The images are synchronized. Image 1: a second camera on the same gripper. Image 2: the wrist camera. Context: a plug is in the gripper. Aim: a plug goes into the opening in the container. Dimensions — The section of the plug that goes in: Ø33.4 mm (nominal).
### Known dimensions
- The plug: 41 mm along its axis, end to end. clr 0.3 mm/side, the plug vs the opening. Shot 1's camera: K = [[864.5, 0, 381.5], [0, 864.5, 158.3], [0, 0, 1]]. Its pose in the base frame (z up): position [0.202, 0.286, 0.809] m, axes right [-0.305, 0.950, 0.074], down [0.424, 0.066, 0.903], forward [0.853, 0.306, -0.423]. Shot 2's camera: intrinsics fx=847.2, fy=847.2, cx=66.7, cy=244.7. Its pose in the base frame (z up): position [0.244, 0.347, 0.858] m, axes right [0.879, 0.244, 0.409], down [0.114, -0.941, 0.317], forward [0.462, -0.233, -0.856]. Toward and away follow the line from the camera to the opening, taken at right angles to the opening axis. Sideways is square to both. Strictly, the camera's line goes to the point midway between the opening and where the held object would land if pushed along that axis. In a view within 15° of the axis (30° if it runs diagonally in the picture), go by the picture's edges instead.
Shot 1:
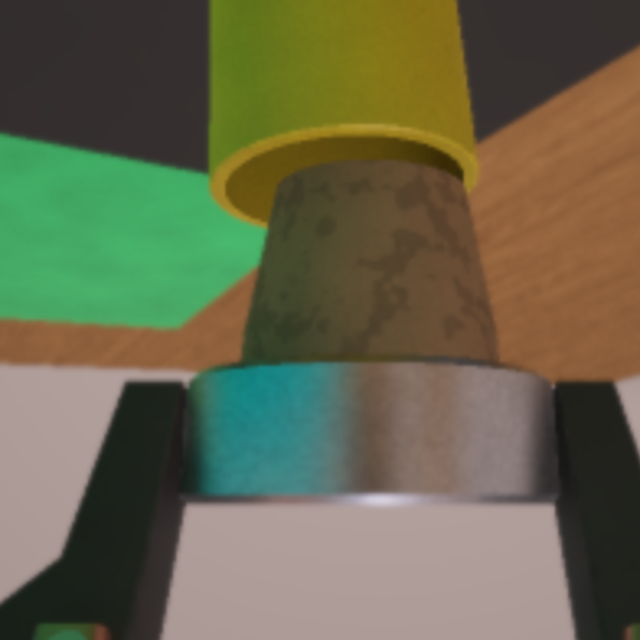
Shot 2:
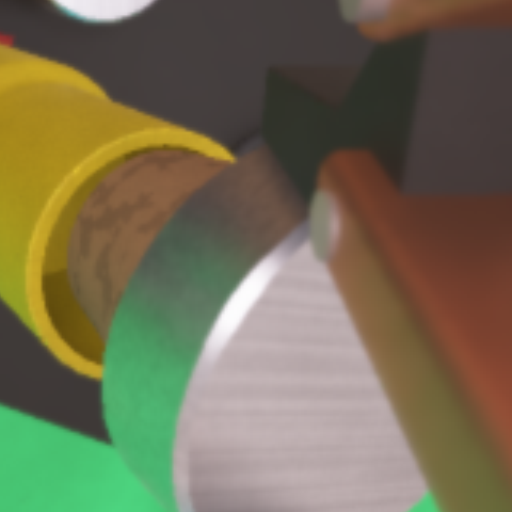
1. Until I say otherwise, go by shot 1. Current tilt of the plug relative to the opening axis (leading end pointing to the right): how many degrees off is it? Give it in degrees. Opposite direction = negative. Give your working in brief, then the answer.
Leading end at (371,194)
30 mm back along its center line: (370,413)
If it were straight, that would be at (387,411)
The difference has a component of 17.3 px to the left
At about 7.81 px/mm, that's 17.3 / 7.81 = 2.2 mm
Its back end leans asin(2.2 / 30) = 4° that way, so its leading end points to the right
Answer: 4
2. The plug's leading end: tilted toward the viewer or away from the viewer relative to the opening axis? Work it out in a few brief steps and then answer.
If it were straight, the plug would be seen about 67° from end-on
It's seen about 71° from end-on
Its back end leans 71 - 67 = 4° away from the viewer, so its leading end points toward the viewer
Answer: toward
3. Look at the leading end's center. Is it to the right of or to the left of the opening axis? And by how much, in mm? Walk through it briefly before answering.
Leading end at (371,194), opening at (345,188)
Gap along the axis ≈ 1.4 mm
Pushed straight in, it lands at (370,184)
Its miss has a component of 25.2 px to the right
Scale that way ≈ 7.0 px/mm
Offset = 25.2 / 7.0 = 3.6 mm
Answer: 3.6 mm right
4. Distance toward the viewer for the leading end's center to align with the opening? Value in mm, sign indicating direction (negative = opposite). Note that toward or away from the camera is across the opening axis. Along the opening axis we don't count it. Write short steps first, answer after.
Shot 1: leading end at (371,194), opening at (345,188)
Shot 2: leading end at (151,242), opening at (151,261)
Let g be the gap along the axis, d the offset away from shot 1's camera, and s the offset to the right in shot 1
s ≈ 3.6 mm
In shot 1 it looks 1.0 mm out along the axis: 0.92 g + 0.39 d - 0.01 s = 1.0
In shot 2 it looks -2.3 mm across the axis (down is positive): -0.65 d - 0.76 s = -2.3
Solving: g = 1.4 mm, d = -0.7 mm
Answer: -0.7
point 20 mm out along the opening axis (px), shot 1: (353,326)
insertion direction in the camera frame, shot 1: [-0.07, -0.90, 0.42]
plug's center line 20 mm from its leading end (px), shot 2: (241,303)
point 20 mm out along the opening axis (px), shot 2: (231,315)
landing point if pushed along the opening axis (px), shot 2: (146,238)
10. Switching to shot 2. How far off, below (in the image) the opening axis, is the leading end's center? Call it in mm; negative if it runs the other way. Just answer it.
-2.3
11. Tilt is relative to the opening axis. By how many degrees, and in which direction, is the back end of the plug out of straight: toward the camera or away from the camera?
5°, away from the camera
